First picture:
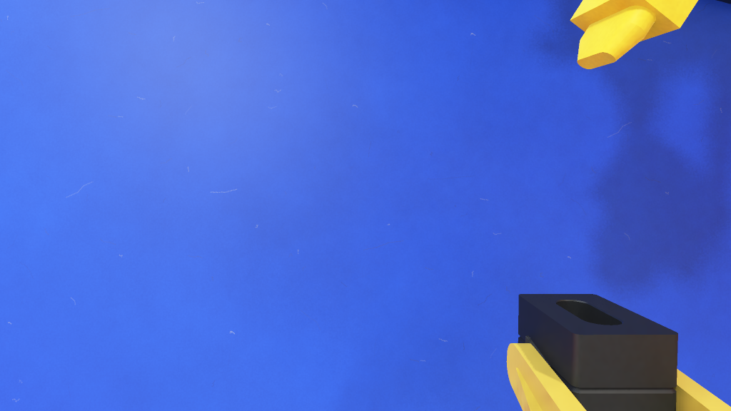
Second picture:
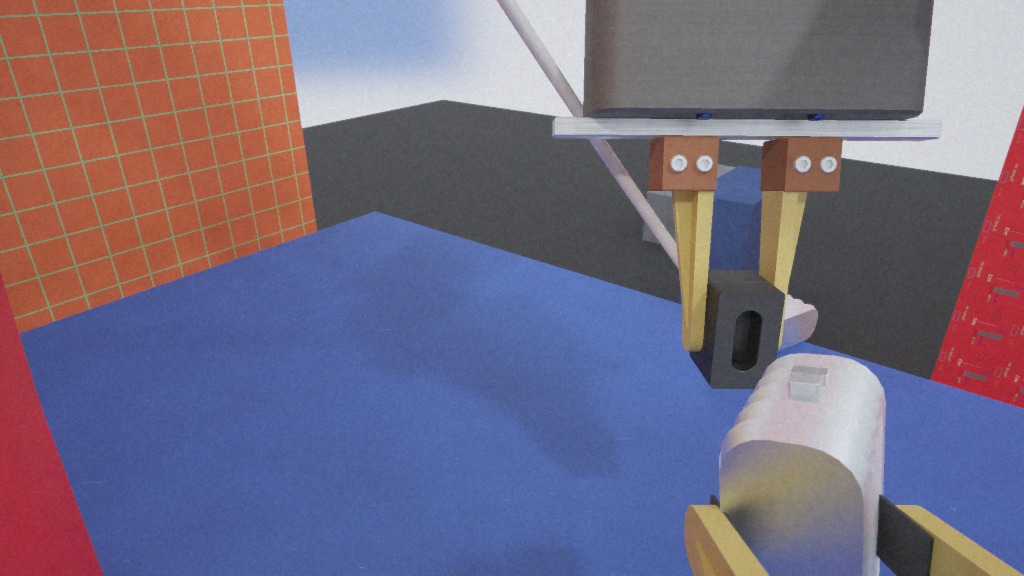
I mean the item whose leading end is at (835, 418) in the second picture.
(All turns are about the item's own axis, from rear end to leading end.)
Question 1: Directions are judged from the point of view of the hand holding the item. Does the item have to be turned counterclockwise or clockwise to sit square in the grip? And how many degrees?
clockwise, 7°
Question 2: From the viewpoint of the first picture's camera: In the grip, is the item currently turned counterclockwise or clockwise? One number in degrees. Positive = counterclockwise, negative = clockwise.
-7
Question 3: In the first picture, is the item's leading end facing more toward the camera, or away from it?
toward
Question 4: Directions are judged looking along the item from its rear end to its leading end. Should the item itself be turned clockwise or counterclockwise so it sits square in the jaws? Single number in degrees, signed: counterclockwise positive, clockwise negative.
-7
